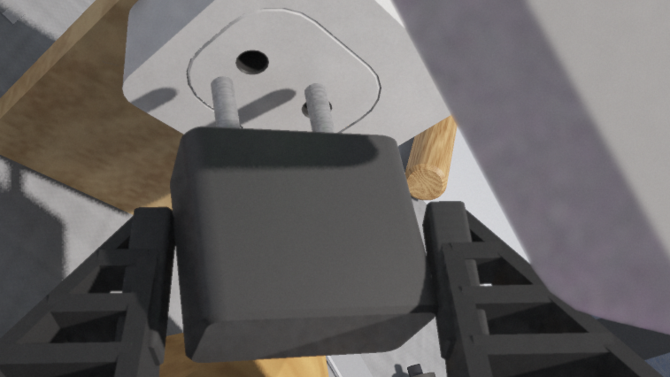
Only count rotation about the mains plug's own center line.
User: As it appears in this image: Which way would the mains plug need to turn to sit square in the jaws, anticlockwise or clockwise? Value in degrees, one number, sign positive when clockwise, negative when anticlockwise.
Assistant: -17
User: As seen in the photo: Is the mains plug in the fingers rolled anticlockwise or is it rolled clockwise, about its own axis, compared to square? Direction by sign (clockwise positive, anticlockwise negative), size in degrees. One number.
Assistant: 17
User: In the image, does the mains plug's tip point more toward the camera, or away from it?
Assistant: away
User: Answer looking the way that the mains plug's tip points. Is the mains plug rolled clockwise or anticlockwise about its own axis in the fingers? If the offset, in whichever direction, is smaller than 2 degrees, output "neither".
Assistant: clockwise
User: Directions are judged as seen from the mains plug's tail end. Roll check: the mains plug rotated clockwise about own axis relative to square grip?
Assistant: yes
